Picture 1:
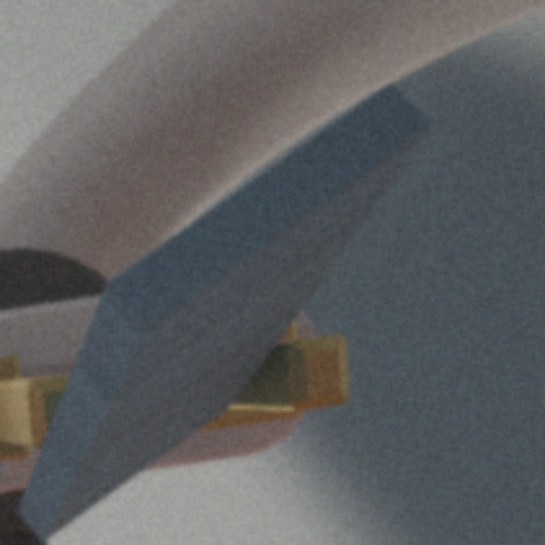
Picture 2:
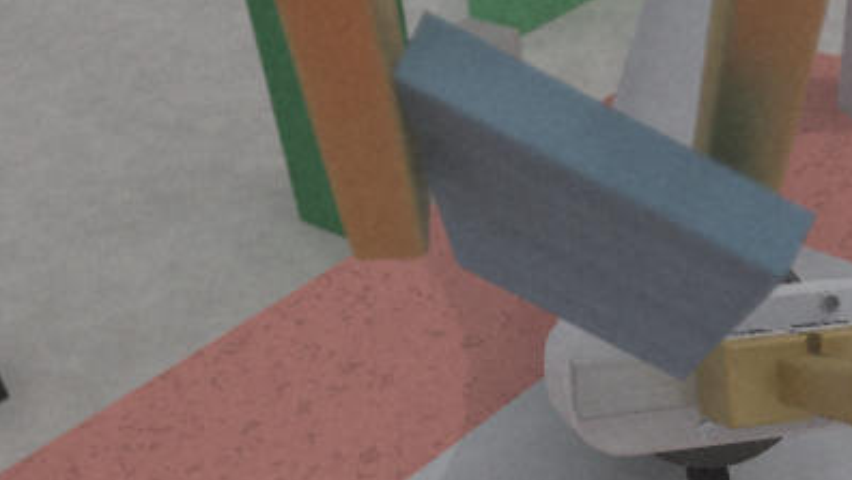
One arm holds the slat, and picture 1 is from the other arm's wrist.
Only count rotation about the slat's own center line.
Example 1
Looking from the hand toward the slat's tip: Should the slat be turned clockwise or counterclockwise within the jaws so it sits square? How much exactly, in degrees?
counterclockwise, 28.4 degrees
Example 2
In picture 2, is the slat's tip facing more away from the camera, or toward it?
away
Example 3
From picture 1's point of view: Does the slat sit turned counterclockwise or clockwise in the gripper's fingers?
counterclockwise
